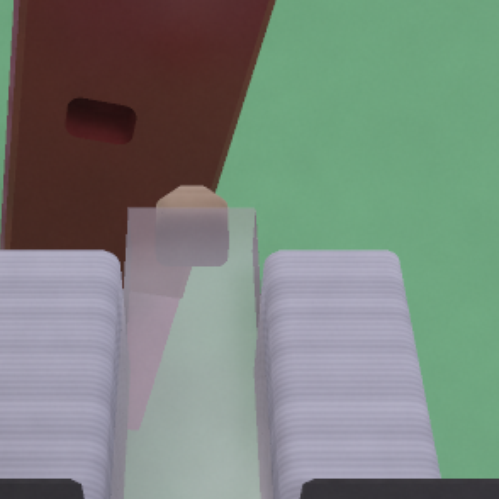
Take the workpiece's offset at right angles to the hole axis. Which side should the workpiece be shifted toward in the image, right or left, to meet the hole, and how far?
Left, 11 mm
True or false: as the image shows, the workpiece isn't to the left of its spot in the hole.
True
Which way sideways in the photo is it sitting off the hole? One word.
right
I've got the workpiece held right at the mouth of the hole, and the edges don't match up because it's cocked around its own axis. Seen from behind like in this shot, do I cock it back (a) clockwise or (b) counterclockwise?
a
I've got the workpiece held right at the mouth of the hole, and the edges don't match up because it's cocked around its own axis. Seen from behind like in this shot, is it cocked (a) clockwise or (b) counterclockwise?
b
